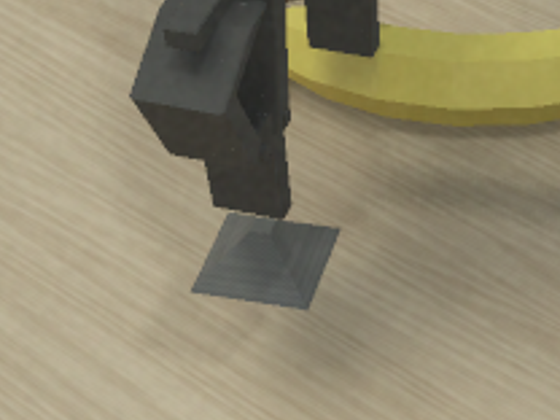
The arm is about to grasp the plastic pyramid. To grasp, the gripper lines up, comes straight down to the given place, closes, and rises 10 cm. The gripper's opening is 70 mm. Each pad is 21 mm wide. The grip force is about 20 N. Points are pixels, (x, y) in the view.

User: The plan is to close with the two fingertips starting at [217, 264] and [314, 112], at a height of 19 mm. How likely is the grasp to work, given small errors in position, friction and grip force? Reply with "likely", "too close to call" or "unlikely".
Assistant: unlikely
